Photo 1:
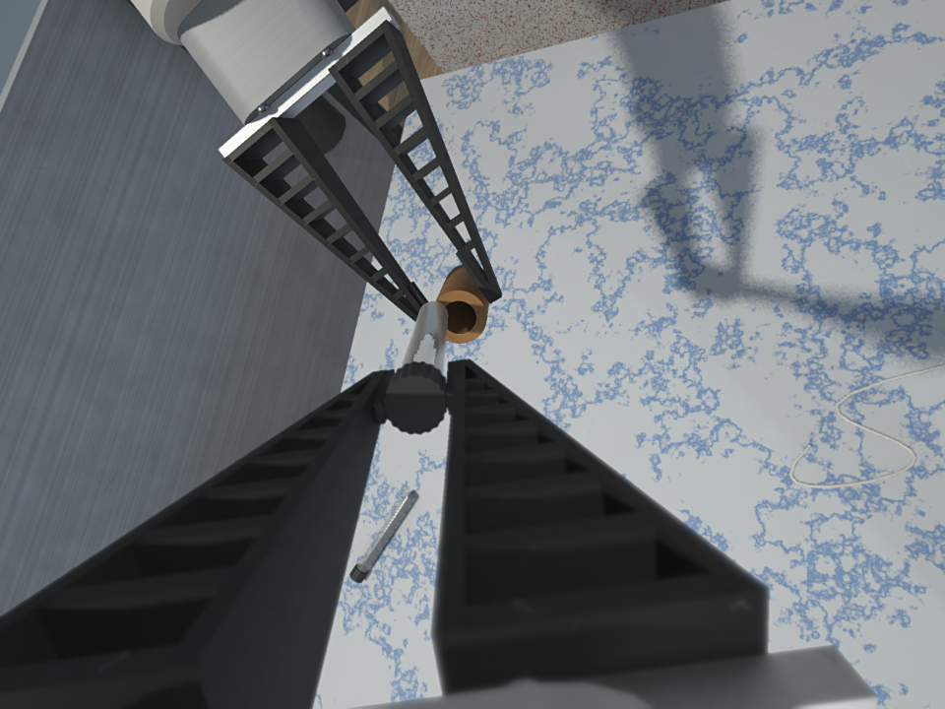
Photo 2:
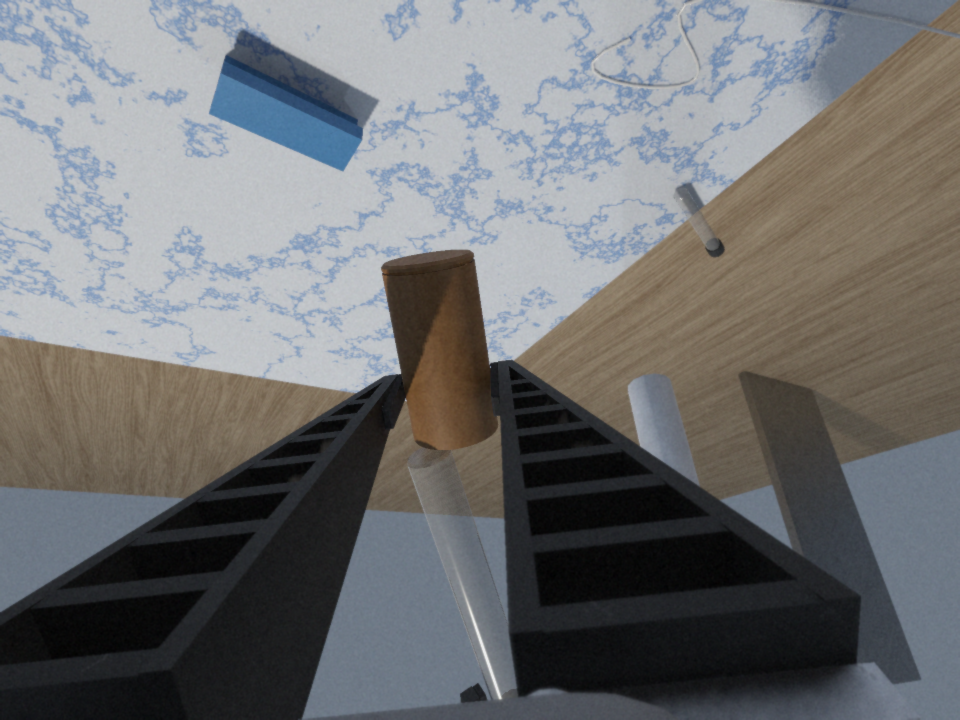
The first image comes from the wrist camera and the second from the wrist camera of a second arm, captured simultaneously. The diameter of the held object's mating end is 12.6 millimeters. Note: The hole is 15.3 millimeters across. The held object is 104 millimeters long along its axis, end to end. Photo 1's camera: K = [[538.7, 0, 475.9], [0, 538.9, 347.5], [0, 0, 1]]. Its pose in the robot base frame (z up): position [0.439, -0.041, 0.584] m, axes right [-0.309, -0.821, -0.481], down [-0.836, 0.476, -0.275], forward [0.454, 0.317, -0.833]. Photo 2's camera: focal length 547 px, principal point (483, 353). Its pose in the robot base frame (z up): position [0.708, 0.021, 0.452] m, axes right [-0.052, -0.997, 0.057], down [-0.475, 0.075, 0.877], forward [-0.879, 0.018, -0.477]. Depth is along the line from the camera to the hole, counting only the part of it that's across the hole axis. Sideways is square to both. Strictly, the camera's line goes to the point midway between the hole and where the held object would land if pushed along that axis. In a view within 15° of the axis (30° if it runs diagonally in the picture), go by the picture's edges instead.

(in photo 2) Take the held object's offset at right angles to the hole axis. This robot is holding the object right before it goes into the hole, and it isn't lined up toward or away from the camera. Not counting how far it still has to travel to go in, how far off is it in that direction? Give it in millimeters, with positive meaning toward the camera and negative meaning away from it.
+6.3 mm

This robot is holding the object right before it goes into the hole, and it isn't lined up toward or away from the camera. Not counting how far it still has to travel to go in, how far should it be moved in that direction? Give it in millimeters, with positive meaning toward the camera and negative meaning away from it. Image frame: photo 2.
-6.3 mm

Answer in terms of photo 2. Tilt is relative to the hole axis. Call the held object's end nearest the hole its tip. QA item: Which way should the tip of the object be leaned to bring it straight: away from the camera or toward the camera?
The tip should be leaned 3° toward the camera.

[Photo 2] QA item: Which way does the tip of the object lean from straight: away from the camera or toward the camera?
The tip leans 3° away from the camera.

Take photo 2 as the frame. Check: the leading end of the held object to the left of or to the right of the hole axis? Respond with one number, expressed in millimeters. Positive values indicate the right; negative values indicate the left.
-8.9

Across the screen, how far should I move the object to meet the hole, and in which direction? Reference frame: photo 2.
8.9 mm to the right

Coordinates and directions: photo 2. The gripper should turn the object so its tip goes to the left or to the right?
So the tip goes to the right.
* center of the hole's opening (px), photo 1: (459, 317)
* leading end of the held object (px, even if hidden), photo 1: (433, 315)
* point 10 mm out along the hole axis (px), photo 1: (456, 325)
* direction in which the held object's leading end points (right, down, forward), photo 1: [-0.03, -0.27, 0.96]
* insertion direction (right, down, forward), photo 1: [0.07, -0.38, 0.92]
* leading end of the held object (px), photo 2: (427, 453)
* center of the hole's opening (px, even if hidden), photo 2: (455, 429)
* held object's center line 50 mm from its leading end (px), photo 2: (478, 600)
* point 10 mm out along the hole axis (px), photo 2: (461, 460)
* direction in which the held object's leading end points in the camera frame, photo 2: [-0.28, -0.93, -0.25]
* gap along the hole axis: 2.6 mm
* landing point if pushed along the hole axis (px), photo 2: (426, 445)
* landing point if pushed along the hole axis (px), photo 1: (434, 313)

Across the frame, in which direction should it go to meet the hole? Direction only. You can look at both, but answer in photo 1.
right

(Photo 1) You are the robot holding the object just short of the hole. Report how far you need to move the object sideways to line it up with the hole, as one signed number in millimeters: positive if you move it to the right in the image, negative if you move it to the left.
+10.7 mm
